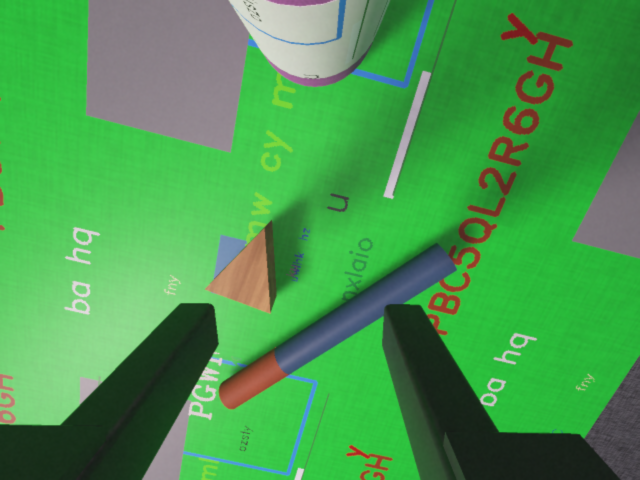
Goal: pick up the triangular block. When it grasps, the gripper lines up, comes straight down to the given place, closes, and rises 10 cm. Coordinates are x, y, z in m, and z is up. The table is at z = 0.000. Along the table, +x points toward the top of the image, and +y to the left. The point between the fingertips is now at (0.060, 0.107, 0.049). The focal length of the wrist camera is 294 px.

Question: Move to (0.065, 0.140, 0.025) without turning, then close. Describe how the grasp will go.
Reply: A finger catches its edge, and pushes it aside.

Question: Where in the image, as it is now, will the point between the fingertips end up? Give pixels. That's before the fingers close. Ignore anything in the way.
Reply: (229, 284)

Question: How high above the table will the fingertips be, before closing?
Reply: 0.025 m

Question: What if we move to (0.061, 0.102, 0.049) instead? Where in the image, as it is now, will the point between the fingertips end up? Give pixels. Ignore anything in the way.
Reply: (312, 324)

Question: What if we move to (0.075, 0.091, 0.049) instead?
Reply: (343, 290)

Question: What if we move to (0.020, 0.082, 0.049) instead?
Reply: (362, 414)
